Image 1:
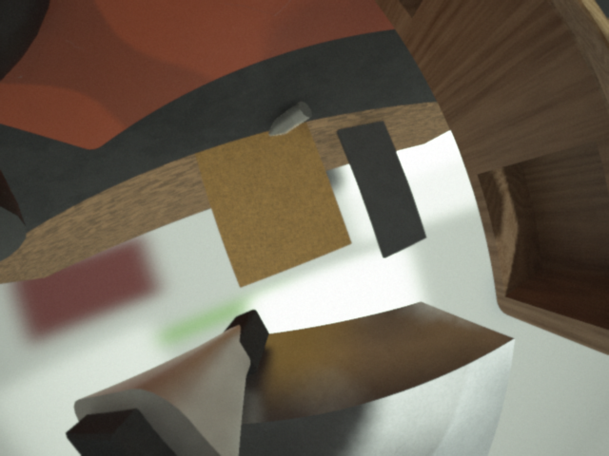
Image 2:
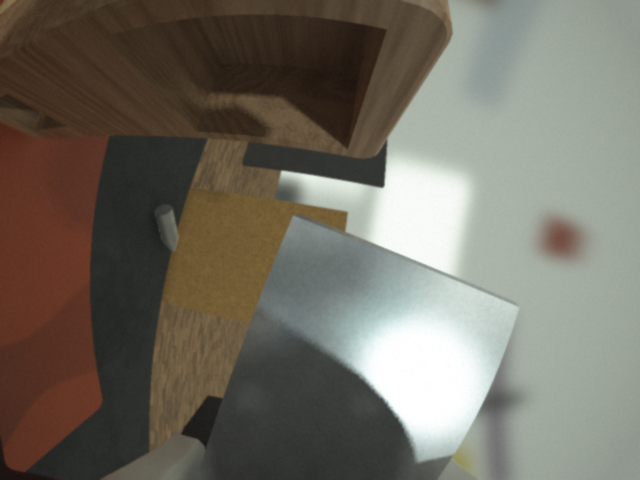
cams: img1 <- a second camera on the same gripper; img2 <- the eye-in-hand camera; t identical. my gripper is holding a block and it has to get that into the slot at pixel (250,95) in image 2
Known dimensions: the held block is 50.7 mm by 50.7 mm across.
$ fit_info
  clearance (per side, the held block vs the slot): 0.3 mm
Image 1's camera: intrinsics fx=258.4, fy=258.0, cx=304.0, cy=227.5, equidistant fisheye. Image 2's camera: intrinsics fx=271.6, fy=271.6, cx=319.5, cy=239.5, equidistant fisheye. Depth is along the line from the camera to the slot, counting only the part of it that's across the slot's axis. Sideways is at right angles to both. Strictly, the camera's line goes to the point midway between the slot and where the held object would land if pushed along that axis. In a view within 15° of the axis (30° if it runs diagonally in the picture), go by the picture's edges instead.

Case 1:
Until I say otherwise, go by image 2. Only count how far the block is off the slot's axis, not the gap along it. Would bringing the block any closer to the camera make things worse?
No

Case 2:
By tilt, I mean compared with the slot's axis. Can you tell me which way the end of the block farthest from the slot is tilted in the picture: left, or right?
Left

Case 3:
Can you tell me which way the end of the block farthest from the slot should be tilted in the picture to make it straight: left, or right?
Right

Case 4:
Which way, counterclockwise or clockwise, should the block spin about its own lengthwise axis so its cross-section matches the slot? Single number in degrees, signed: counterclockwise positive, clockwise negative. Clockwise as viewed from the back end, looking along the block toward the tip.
-1

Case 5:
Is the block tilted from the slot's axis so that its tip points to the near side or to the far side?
Far side

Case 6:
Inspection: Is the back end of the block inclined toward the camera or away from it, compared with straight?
The back end is inclined 5° toward the camera.

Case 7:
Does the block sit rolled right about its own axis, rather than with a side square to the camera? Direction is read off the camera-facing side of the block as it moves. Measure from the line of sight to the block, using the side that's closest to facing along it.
Yes
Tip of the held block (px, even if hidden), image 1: [457, 377]
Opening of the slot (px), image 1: [545, 241]
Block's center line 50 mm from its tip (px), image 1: [325, 421]
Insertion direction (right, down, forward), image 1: [0.94, -0.34, 0.04]
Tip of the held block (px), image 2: [388, 267]
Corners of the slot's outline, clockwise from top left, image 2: [105, 35], [387, 29], [347, 149], [196, 131]
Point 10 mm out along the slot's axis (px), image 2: [239, 132]
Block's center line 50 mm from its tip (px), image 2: [321, 426]
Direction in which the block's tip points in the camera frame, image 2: [0.37, -0.92, 0.13]
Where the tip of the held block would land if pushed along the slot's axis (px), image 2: [403, 150]
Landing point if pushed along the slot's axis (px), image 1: [520, 333]

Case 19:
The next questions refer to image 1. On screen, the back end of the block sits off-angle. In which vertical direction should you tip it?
Down
